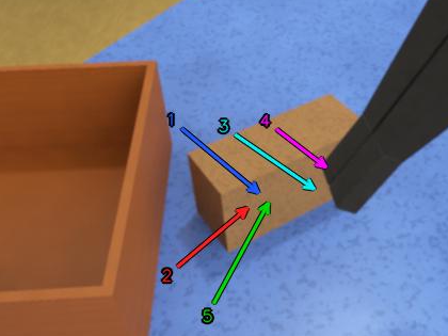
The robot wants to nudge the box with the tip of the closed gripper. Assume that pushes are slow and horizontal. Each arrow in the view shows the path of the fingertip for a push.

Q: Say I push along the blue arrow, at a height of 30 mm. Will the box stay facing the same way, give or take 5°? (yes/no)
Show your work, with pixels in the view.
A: The push goes from [182, 129] to [257, 191].
In the view, it goes mostly right.
The center of mass is at [281, 169]. Projected to the push's height, it's at [281, 154].
The push's line passes below the center of mass.
Pushing right, below the center of mass, turns it counterclockwise.
Answer: no
